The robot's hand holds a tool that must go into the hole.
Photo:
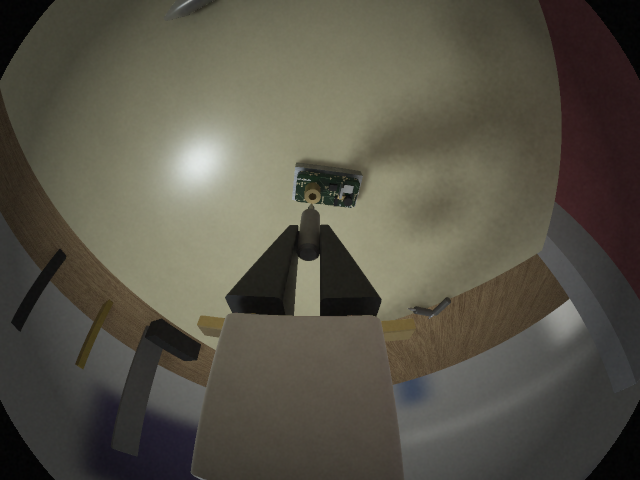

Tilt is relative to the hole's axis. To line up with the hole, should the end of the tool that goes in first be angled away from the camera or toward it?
toward
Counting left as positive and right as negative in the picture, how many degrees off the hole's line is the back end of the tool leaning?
2°
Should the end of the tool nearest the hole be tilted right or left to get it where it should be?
left
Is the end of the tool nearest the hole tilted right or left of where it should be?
right
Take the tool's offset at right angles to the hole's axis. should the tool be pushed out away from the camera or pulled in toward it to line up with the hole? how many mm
pulled in toward the camera, 2.2 mm
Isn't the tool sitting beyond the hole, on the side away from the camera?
Yes
